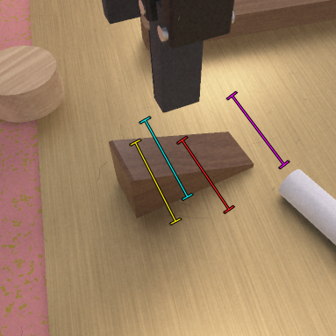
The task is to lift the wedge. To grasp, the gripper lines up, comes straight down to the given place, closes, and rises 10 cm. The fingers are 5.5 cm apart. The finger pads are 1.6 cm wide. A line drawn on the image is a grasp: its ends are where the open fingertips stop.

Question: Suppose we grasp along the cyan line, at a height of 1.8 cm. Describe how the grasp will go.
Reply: It's held firmly, and lifts cleanly.
